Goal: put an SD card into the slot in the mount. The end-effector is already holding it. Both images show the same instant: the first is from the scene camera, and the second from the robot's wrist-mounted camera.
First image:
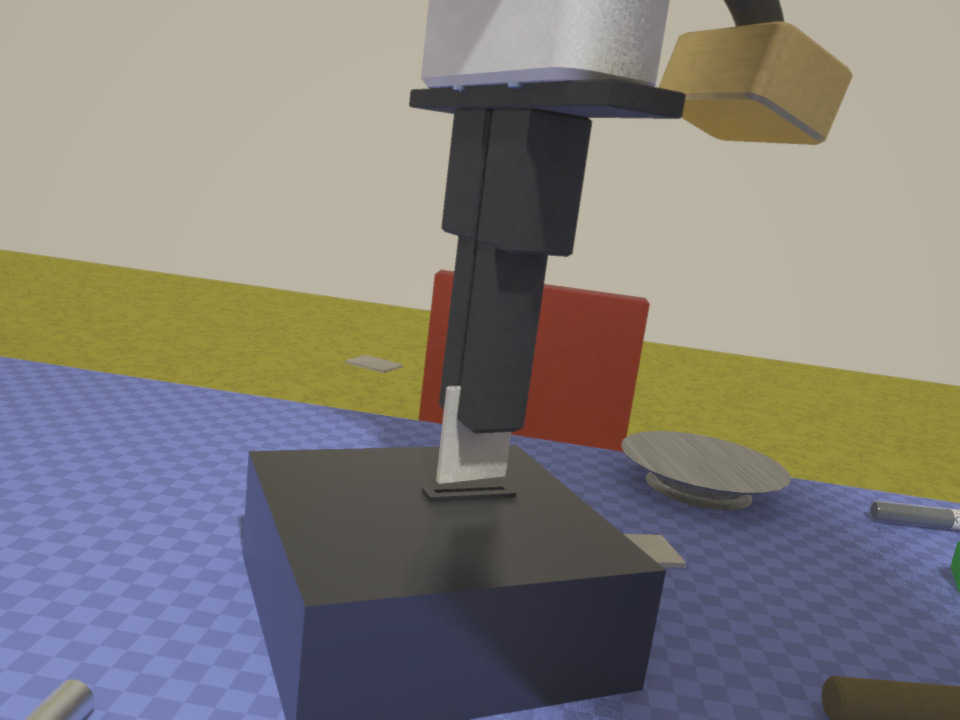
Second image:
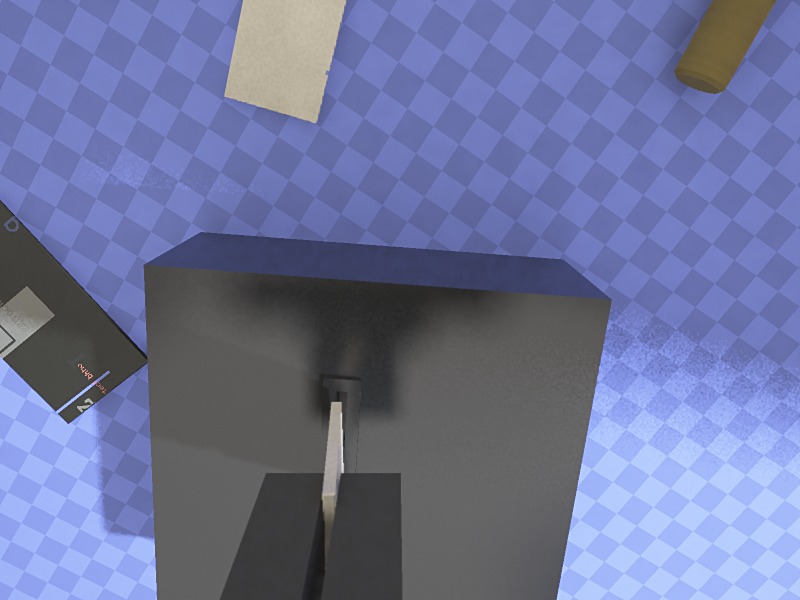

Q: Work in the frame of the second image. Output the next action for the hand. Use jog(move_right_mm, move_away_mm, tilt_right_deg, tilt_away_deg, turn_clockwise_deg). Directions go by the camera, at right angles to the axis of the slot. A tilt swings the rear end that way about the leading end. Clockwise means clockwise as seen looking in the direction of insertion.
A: jog(-0.2, -0.1, -3, -1, 4)
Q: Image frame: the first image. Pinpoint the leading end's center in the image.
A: (471, 479)
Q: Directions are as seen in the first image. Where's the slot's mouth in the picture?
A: (469, 489)
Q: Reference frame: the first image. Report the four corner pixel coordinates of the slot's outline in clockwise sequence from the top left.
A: (433, 489), (502, 486), (505, 489), (435, 493)
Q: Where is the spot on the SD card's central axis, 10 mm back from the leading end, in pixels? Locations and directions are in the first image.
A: (474, 450)
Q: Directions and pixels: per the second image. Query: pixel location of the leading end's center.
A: (338, 450)
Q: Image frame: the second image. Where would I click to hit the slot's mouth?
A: (338, 440)
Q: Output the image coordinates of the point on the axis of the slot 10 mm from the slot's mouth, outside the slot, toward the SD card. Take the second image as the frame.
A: (334, 465)
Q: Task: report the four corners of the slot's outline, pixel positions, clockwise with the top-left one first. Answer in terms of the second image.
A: (335, 391), (347, 391), (341, 488), (330, 487)
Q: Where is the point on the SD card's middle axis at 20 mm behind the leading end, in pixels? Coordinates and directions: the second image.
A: (334, 508)
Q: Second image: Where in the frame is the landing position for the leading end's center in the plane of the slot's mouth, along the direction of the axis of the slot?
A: (339, 441)
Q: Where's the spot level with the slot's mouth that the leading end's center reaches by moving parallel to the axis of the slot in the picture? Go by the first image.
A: (469, 489)
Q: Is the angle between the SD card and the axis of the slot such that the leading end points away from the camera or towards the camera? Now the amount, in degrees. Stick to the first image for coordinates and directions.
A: Away, 3.6°
